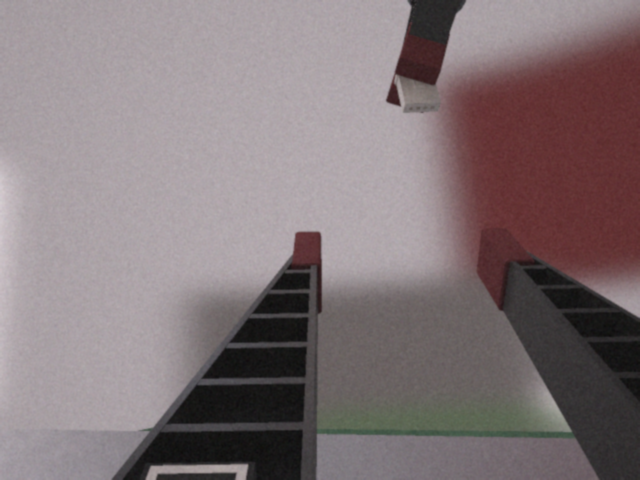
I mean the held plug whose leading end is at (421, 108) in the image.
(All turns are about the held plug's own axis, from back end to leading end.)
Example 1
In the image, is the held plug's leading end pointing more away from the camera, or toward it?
toward
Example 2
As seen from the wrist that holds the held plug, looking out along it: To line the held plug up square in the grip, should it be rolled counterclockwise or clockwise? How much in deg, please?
counterclockwise, 4 deg
